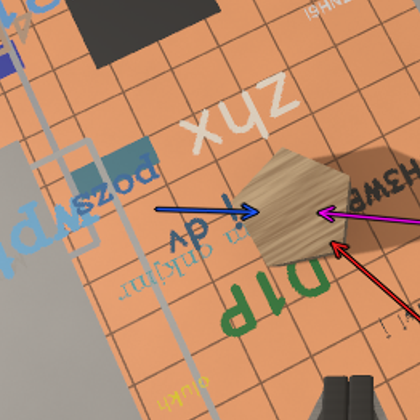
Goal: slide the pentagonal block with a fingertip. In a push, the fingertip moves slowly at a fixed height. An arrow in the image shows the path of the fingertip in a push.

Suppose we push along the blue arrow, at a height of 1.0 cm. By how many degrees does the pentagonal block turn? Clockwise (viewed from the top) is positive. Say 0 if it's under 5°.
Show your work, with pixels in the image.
The push goes from (156, 209) to (256, 212).
In the image, it goes mostly right.
The center of mass is at (299, 211).
The push's line passes through the center of mass.
Pushing right, through the center of mass, slides it with almost no turn.
Answer: 0
